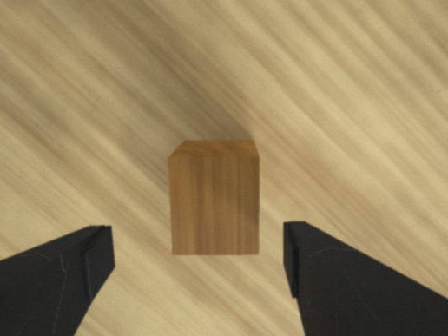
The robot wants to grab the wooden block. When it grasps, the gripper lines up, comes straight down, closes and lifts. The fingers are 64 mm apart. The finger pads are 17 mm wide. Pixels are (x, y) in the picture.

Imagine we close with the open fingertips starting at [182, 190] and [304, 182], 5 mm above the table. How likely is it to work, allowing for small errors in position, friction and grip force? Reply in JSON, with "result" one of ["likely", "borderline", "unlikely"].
{"result": "borderline"}
